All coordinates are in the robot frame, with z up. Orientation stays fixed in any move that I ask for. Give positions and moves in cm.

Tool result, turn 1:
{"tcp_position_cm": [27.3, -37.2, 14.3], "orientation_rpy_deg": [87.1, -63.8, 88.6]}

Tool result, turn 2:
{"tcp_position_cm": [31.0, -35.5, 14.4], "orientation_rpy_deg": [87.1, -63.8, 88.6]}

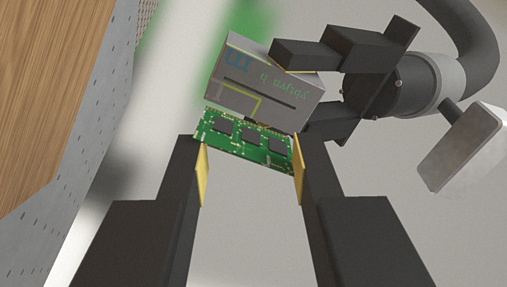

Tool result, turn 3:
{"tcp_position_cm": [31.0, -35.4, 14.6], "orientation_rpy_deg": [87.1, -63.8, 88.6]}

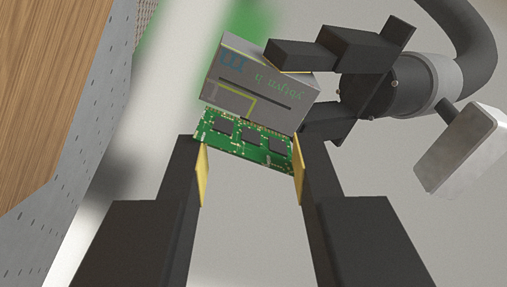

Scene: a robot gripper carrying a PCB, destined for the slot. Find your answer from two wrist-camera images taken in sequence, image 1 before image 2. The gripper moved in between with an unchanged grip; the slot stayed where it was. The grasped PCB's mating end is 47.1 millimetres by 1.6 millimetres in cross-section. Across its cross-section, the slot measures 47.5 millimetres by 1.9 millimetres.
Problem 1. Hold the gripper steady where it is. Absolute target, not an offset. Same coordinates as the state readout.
[31.0, -35.4, 14.6]
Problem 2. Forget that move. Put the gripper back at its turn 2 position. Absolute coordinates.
[31.0, -35.5, 14.4]
